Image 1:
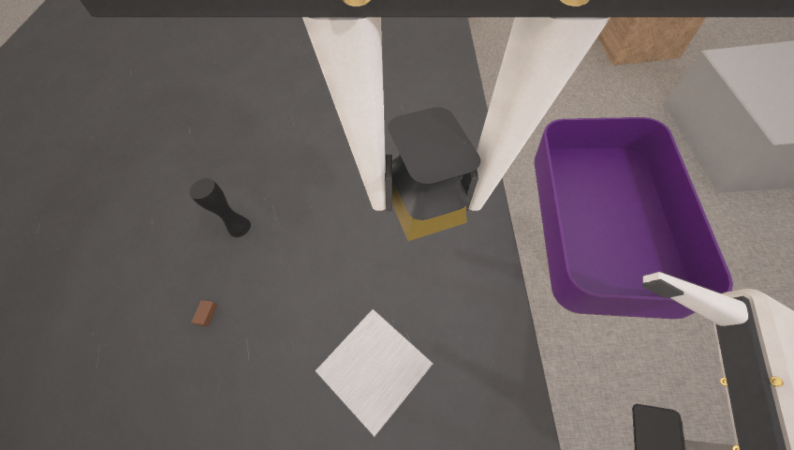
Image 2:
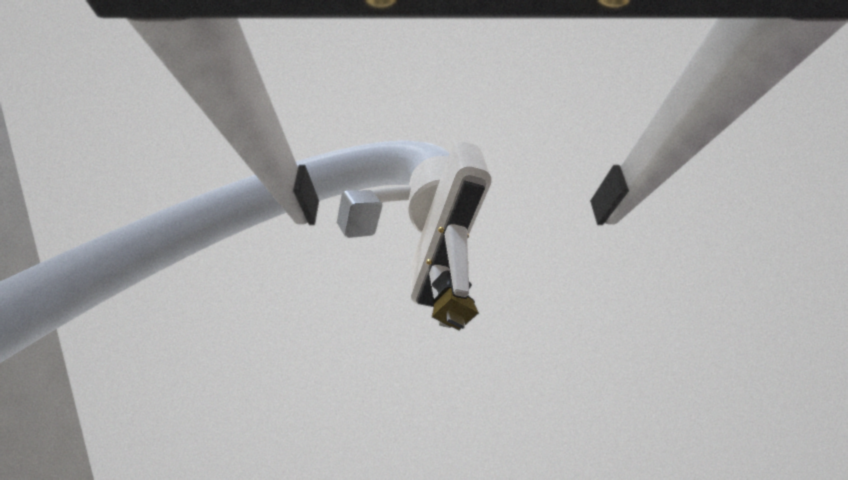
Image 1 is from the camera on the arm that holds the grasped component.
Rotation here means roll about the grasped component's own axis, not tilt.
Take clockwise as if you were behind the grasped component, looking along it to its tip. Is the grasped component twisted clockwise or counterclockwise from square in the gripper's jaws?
Counterclockwise
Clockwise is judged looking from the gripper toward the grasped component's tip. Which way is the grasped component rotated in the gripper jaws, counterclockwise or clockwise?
Counterclockwise
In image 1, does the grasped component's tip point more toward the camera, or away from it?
Away
